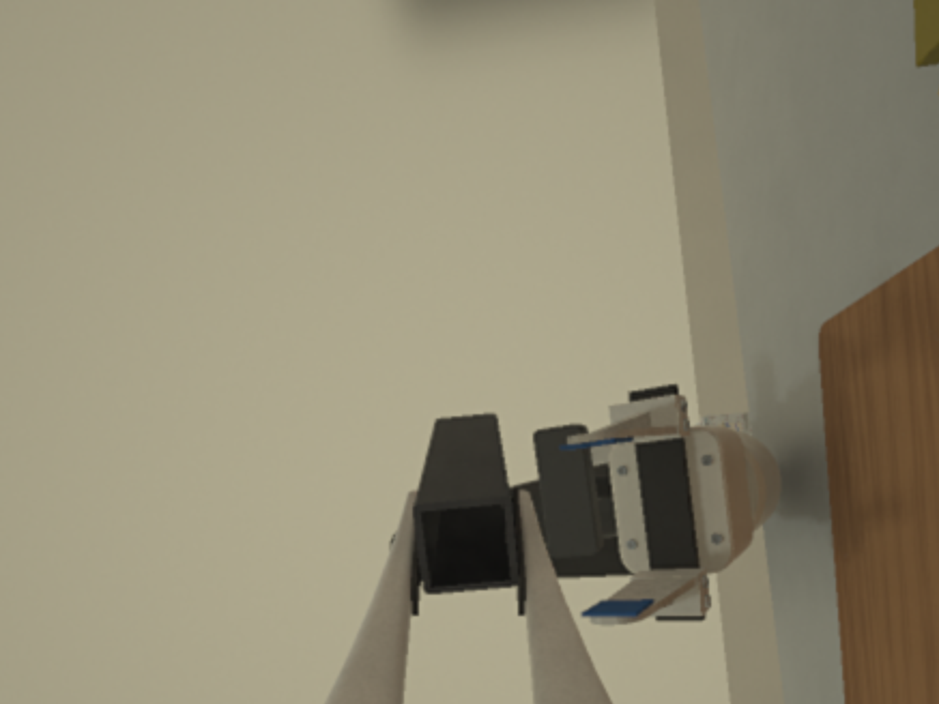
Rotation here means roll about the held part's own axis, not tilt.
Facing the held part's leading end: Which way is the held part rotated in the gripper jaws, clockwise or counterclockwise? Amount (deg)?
6° clockwise
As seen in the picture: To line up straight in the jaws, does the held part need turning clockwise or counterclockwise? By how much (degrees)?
6° clockwise
